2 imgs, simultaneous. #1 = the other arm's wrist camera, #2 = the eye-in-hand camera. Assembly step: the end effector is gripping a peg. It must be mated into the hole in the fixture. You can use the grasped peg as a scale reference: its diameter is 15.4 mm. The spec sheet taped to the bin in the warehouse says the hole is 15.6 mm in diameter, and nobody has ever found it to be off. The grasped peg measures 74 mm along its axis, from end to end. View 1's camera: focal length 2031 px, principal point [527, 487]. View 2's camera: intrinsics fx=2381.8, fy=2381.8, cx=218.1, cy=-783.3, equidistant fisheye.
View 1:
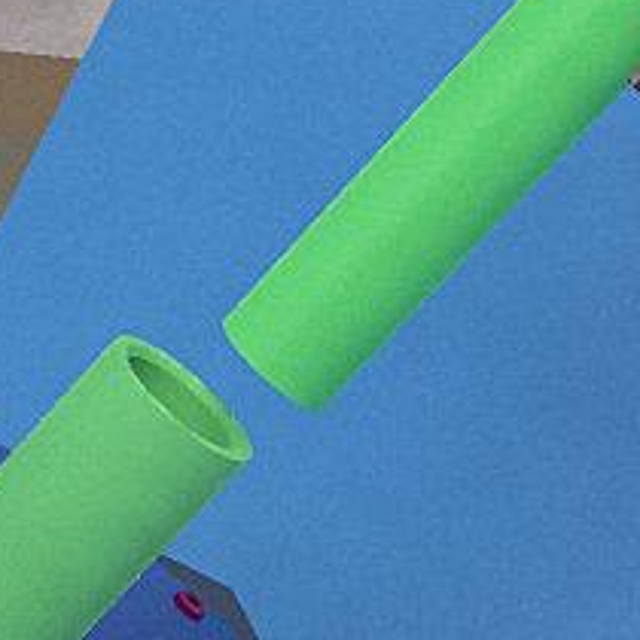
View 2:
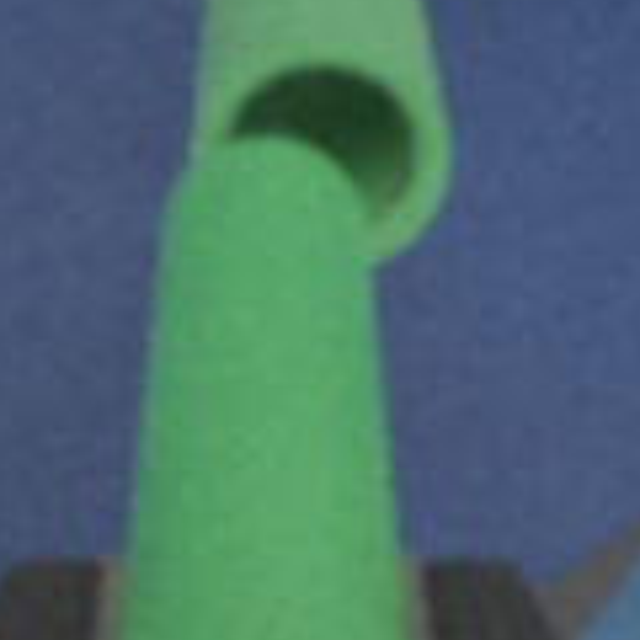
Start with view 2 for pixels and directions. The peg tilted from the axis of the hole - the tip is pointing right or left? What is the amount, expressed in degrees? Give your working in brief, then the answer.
Tip at [263, 228]
50 mm back along its center line: [262, 554]
If it were straight, that would be at [262, 554]
The difference has a component of 0.0 px left
At about 17.48 px/mm, that's 0.0 / 17.48 = 0.0 mm
Its rear end leans asin(0.0 / 50) = 0° that way
Final answer: 0 degrees
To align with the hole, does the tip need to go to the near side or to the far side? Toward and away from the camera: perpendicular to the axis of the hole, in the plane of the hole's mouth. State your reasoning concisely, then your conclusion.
View 2: tip at [263, 228], hole at [320, 160]
View 1: tip at [273, 365], hole at [184, 397]
Let g be the gap along the axis, d the offset away from view 2's camera, and s the offset to the right in view 2
s ≈ -4.6 mm
In view 2 it looks 5.2 mm out along the axis: 0.37 g + 0.93 d + 0.03 s = 5.2
In view 1 it looks 9.7 mm out along the axis: 0.96 g + 0.25 d + 0.09 s = 9.7
Solving: g = 10.1 mm, d = 1.7 mm
Final answer: Near side
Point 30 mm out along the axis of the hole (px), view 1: [357, 210]
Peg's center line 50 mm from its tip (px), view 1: [571, 44]
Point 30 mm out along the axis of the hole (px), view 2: [330, 314]
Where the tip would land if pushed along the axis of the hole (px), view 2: [264, 181]
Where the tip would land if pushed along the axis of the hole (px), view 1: [216, 426]
